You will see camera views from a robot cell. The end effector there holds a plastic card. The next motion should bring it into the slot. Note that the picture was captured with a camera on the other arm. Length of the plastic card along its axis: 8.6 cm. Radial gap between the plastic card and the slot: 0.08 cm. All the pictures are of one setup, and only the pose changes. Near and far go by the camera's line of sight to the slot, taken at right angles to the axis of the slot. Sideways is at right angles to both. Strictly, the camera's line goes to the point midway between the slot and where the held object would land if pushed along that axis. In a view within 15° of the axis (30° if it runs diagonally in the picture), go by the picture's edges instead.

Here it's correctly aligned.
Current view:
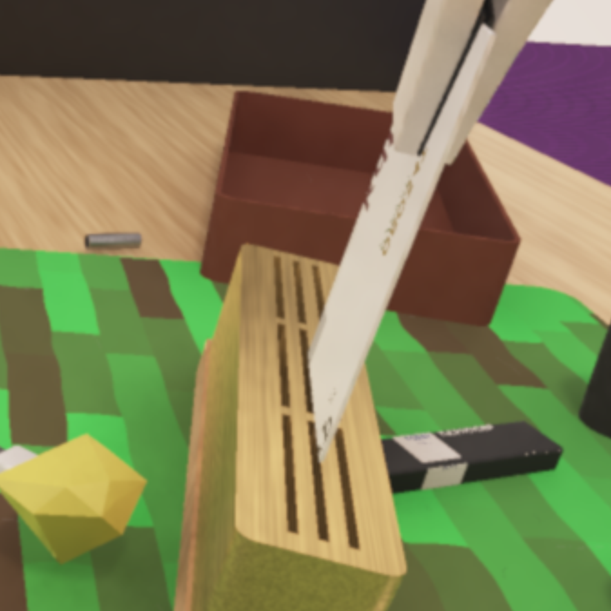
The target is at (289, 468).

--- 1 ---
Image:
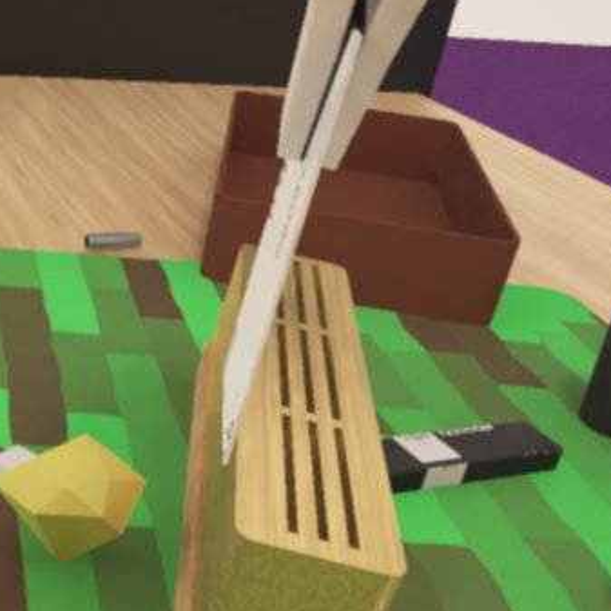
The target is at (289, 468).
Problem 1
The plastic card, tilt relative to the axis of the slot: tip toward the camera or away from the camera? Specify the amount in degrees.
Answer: Toward, 2 deg
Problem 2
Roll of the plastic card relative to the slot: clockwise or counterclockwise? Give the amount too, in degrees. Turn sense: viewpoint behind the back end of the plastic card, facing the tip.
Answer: 0 deg
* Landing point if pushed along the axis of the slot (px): (210, 455)
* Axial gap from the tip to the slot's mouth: 12.3 mm

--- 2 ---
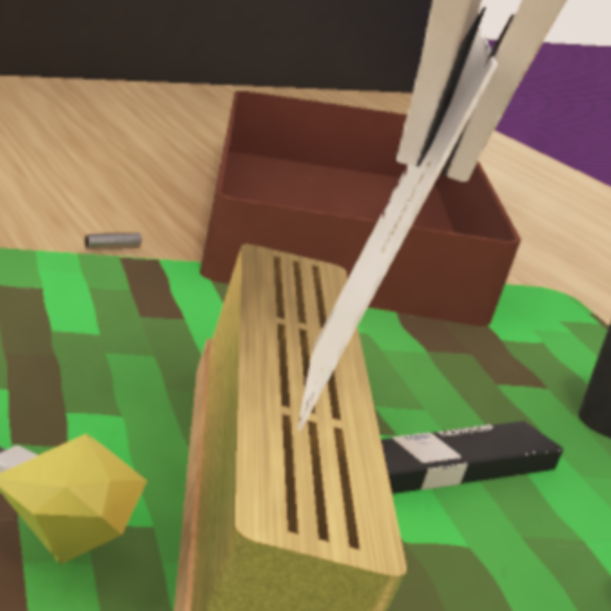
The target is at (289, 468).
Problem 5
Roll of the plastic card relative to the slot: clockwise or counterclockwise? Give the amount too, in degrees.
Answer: Clockwise, 8 deg
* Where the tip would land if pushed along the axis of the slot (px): (294, 420)
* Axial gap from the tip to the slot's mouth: 10.6 mm

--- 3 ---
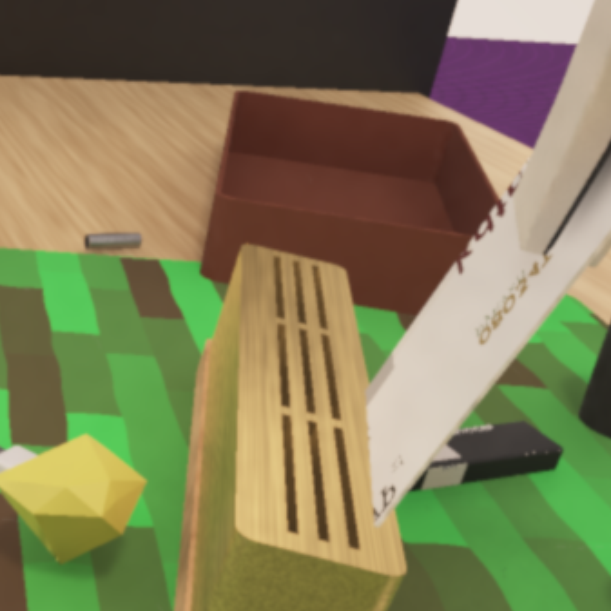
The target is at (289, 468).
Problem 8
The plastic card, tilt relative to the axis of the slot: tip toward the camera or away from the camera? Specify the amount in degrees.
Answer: Away, 4 deg
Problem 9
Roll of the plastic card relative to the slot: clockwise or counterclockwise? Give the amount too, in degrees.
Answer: 0 deg
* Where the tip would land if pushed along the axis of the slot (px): (356, 487)
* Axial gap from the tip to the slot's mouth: 9.5 mm

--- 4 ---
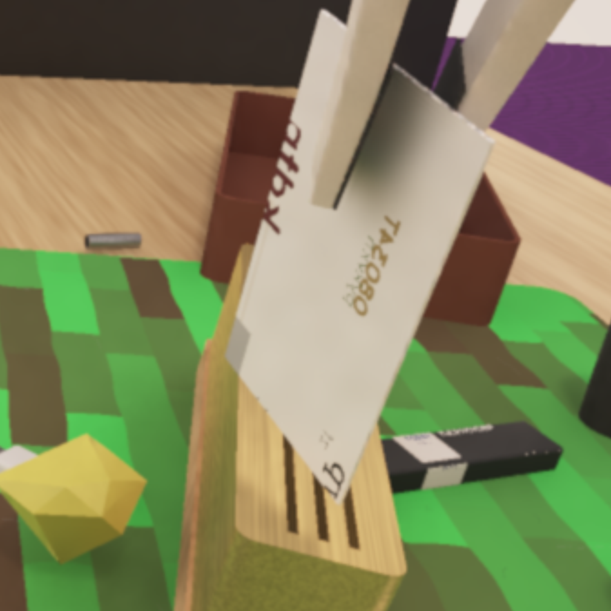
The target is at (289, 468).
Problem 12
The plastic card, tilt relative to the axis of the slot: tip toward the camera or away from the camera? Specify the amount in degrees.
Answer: Away, 12 deg
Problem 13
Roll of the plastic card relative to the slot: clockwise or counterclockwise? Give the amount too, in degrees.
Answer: Counterclockwise, 32 deg
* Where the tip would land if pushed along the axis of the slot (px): (265, 461)
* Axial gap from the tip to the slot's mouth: 10.1 mm

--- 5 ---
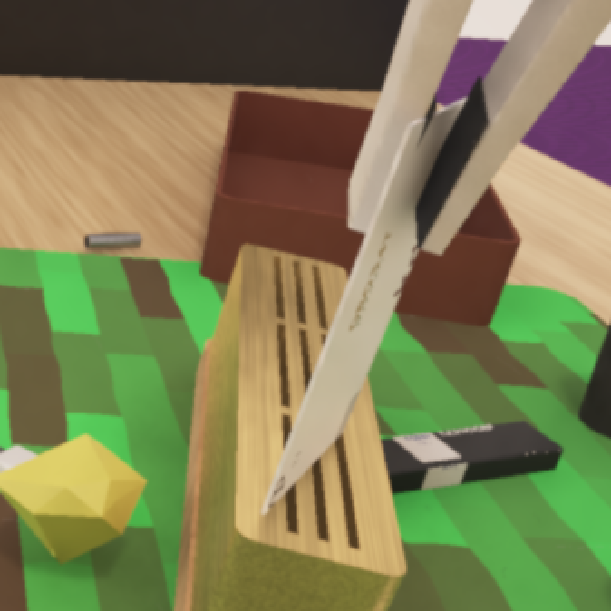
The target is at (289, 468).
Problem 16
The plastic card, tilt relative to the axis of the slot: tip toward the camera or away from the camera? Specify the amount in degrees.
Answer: 0 deg
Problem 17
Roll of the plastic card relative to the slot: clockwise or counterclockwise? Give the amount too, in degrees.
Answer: Clockwise, 23 deg
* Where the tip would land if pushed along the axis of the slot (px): (303, 473)
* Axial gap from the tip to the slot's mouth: 1.2 mm

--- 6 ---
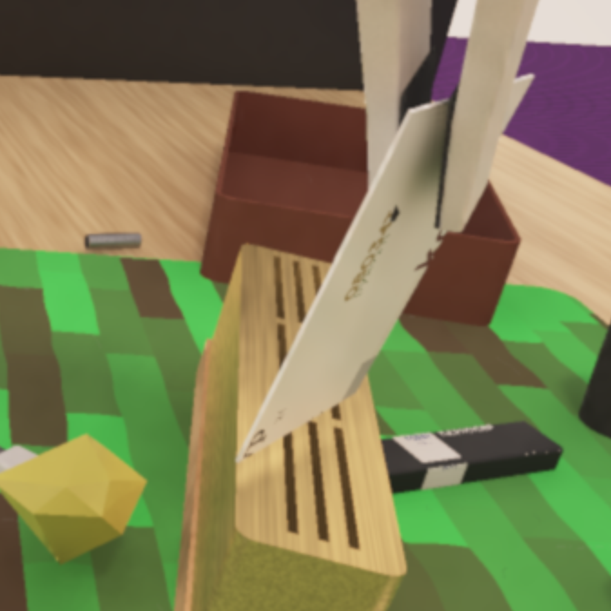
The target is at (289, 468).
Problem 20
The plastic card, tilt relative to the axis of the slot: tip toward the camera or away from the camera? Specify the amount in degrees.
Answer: Away, 7 deg
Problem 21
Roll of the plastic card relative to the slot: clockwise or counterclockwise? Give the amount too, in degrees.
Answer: Clockwise, 33 deg
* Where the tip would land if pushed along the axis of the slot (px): (291, 445)
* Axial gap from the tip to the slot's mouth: 5.8 mm
